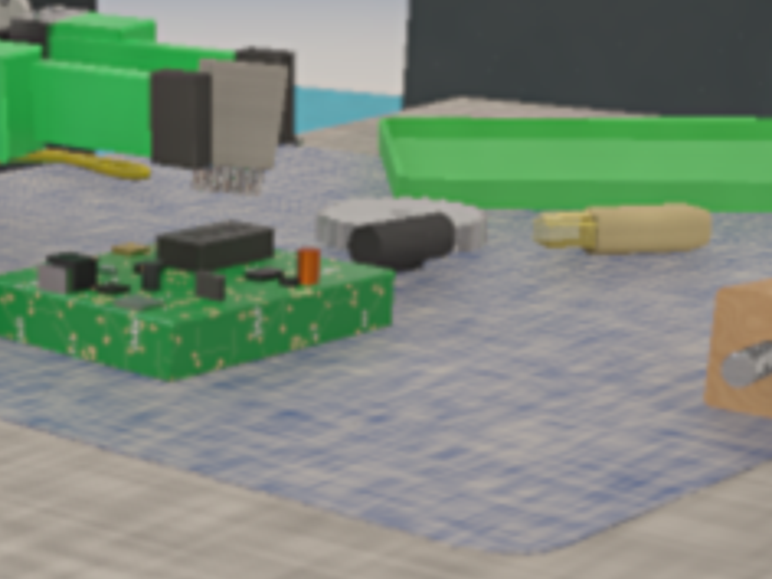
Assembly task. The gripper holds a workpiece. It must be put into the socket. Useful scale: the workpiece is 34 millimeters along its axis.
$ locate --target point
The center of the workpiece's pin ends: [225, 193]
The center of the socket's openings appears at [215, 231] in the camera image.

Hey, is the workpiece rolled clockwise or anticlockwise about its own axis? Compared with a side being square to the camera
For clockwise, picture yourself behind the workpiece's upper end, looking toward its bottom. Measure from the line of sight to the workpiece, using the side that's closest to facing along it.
Anticlockwise
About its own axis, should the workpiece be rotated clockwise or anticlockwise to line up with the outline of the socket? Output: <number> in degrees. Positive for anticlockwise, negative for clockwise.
21
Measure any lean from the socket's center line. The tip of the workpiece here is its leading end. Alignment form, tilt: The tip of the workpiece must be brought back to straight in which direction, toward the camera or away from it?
The tip must be brought back 7° away from the camera.
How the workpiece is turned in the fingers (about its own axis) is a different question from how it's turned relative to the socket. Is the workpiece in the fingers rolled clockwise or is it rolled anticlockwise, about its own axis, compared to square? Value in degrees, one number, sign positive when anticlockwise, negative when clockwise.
-22
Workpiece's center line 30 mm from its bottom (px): [242, 79]
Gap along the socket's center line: 10.3 mm
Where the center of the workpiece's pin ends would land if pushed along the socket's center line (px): [224, 231]
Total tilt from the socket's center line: 9°
